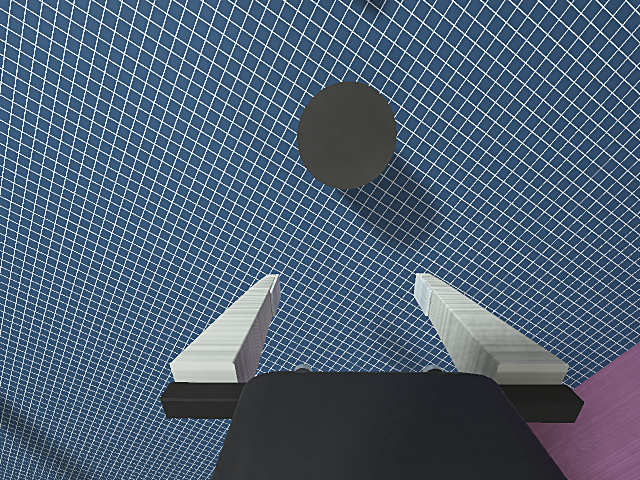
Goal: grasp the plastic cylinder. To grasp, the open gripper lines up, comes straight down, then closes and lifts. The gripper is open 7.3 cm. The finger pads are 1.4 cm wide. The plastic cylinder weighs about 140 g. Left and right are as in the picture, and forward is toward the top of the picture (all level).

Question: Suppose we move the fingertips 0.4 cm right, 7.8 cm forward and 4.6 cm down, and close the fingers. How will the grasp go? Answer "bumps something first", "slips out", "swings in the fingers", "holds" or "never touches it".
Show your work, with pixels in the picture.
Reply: Open fingertips: (292, 135) and (413, 132)
Their height above the table: 4.8 cm
Way in: clear.
The fingers overlap it by 1.6 cm from their tips.
Width at the pads: 5.4 cm
Once gripped, the pads press on it head-on.
Weight: about 140 g
Center of mass: (342, 140), 0.4 cm horizontally from the middle of where it's gripped
The pads can hold that.
Answer: holds
